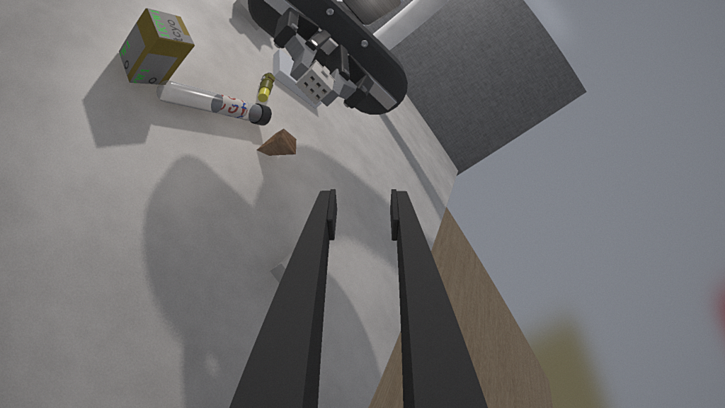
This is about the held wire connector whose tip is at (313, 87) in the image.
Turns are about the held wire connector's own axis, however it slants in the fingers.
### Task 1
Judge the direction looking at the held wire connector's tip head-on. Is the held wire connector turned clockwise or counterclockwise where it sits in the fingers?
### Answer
Clockwise
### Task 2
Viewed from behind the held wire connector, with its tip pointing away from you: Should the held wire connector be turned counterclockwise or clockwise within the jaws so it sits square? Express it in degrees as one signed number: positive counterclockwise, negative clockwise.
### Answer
-4.6
